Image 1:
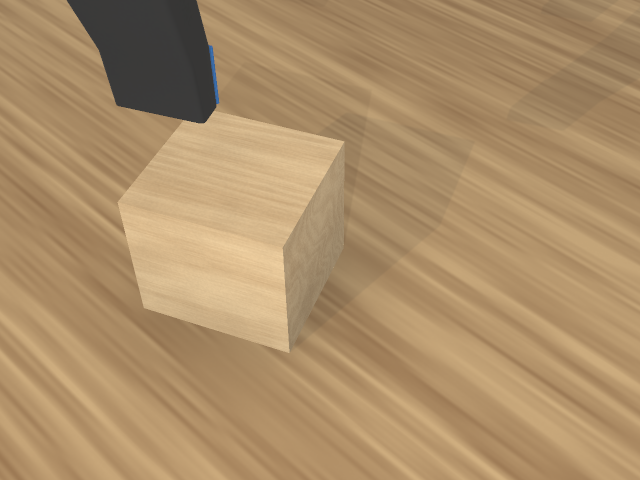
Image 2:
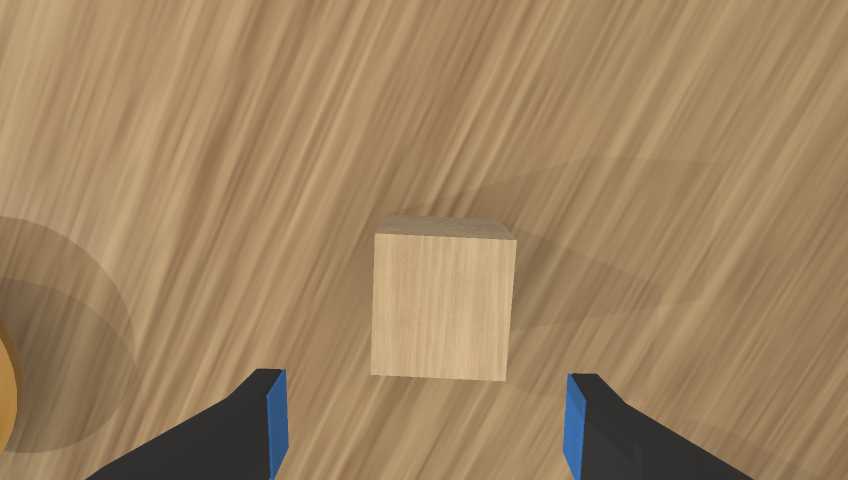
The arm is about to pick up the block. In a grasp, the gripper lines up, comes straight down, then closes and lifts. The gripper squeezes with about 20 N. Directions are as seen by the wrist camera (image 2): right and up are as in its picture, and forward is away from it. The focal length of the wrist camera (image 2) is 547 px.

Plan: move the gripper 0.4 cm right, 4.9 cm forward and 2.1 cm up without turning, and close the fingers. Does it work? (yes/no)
no

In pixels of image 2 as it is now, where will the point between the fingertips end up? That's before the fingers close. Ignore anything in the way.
(437, 309)
